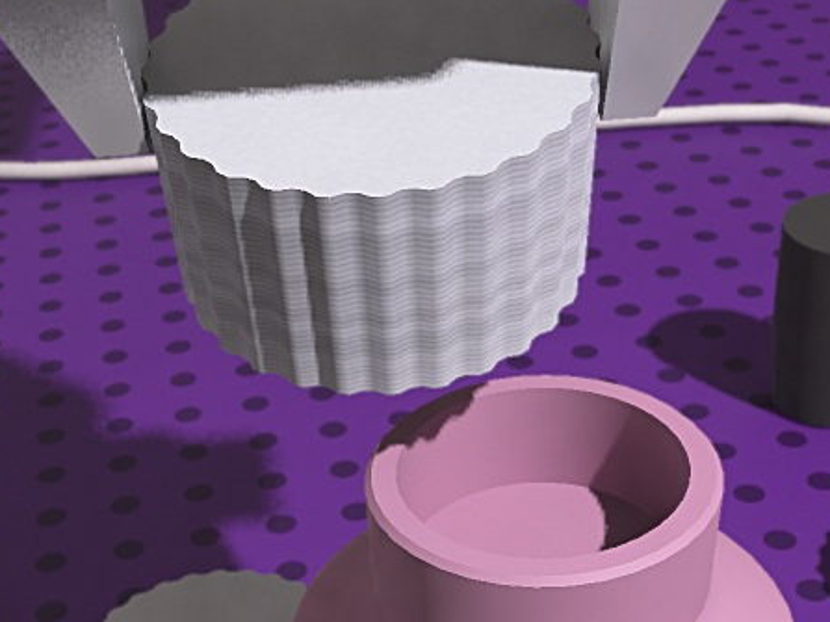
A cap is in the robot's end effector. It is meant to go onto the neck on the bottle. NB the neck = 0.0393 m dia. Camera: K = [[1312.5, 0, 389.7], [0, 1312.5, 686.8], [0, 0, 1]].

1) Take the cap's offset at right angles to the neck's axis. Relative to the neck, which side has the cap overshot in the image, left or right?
Left
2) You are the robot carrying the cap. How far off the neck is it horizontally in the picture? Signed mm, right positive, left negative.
-16.8 mm
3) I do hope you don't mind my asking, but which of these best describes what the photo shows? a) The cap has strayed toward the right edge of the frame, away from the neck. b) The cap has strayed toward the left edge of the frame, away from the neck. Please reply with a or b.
b
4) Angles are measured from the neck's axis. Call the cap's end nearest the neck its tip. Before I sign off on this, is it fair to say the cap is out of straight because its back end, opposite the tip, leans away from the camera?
No
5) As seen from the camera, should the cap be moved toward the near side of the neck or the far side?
near
